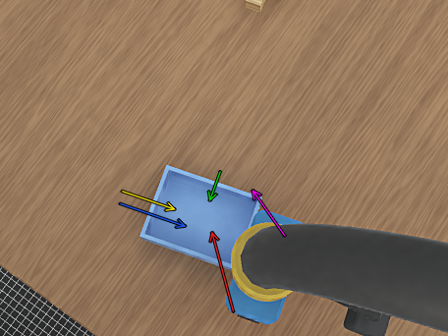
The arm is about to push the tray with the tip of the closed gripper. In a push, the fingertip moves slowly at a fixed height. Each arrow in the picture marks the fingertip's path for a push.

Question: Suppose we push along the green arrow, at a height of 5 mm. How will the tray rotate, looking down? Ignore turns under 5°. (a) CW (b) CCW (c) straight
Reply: c

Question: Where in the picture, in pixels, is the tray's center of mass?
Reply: [202, 219]

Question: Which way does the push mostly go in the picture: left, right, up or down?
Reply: down

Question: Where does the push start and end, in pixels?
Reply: From [220, 171] to [209, 200]
